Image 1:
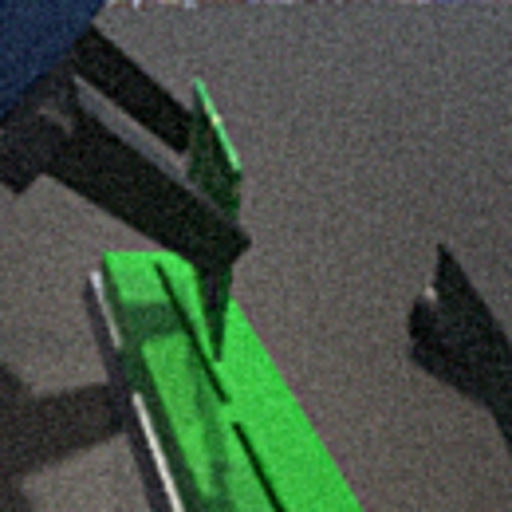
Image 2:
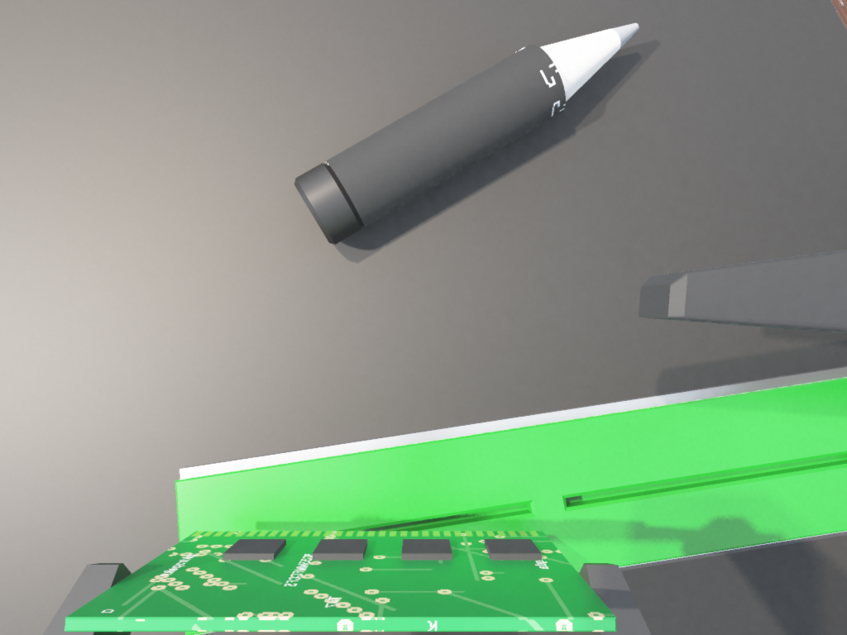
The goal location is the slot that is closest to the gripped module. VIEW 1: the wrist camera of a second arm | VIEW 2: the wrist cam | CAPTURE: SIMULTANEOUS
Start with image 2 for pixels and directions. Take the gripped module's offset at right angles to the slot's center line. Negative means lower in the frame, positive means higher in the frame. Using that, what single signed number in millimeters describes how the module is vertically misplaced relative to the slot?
+1.2 mm

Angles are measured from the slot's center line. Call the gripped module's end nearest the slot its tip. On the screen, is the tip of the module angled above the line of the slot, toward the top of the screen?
Yes

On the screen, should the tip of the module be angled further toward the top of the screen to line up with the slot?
No

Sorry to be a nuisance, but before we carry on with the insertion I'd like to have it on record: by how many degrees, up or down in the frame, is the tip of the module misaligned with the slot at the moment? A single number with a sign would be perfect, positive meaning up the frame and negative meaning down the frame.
+4.4°

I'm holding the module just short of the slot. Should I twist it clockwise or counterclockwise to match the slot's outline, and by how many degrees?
Counterclockwise, 8.5 degrees.

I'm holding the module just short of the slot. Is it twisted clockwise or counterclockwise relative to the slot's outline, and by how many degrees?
Clockwise, 8.5 degrees.

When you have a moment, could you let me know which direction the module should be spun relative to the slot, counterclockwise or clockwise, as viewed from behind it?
Counterclockwise
